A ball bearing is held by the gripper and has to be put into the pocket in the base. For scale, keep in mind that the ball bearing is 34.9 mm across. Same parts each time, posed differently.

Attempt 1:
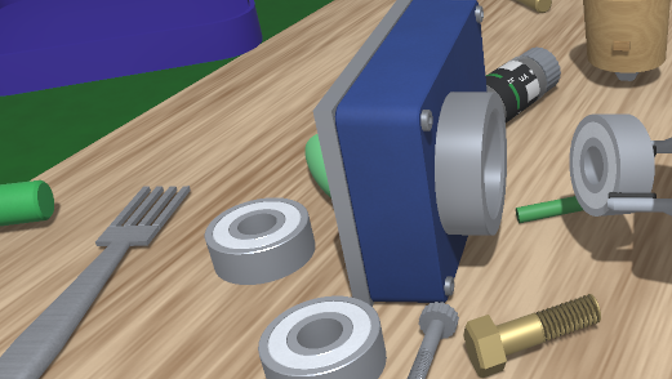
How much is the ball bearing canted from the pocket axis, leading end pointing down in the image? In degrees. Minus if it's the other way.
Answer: +3

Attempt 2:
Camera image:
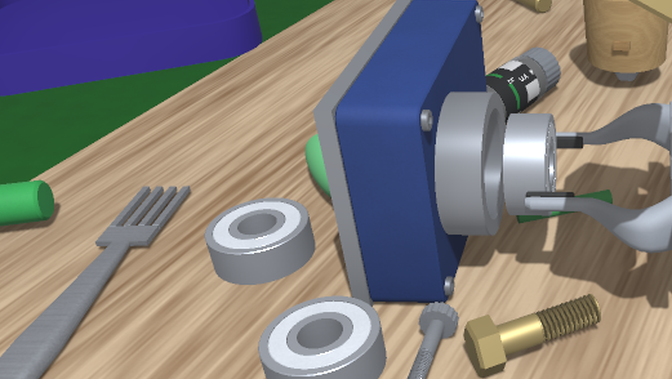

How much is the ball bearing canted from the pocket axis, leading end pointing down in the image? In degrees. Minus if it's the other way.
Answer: 0

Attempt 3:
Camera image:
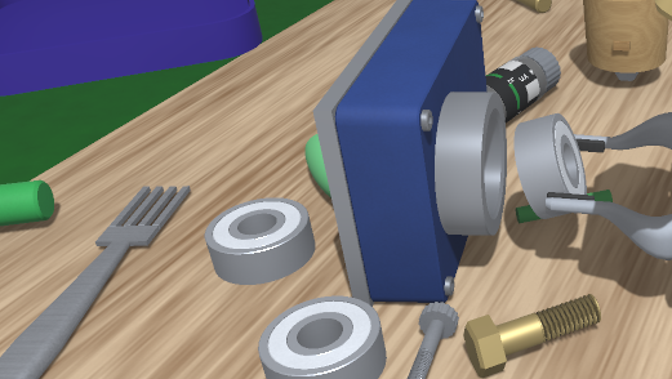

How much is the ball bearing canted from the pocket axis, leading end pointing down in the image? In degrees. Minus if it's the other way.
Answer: +14

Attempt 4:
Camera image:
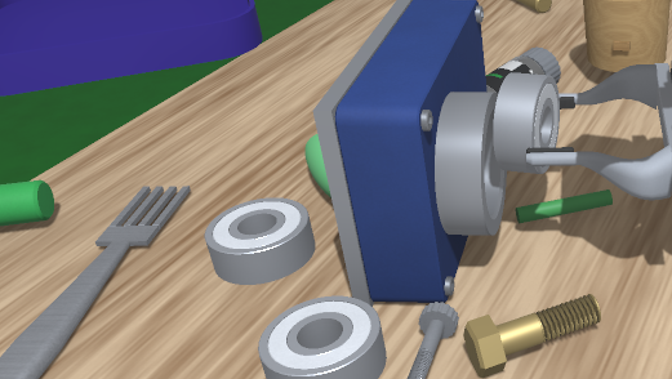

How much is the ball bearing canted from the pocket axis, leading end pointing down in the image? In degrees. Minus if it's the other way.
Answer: -4

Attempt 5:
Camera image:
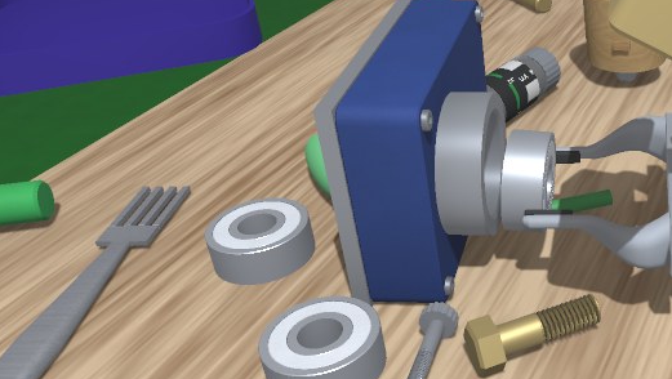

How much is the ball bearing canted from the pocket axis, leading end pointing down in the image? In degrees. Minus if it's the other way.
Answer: -4

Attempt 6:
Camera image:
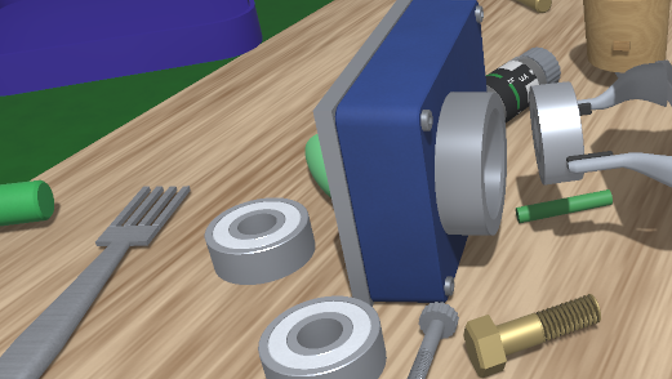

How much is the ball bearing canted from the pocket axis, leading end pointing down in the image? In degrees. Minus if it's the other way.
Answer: +8

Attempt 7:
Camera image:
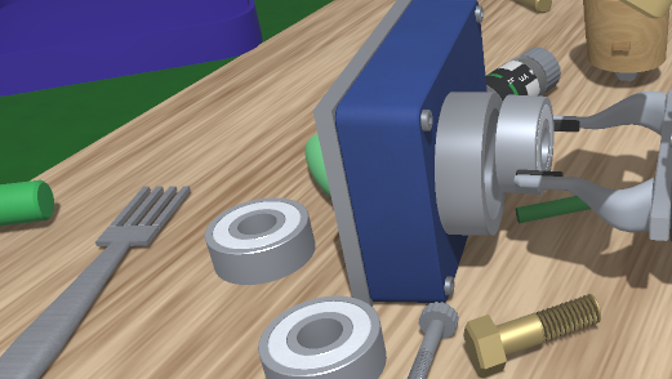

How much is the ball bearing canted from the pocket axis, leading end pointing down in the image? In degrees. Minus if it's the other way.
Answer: -2

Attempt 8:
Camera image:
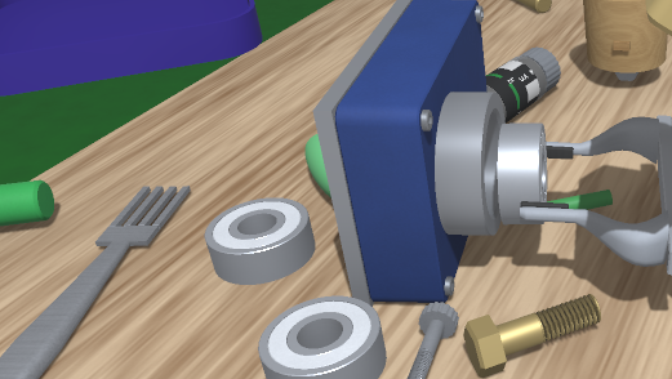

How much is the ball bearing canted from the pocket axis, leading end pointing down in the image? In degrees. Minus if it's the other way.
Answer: +2
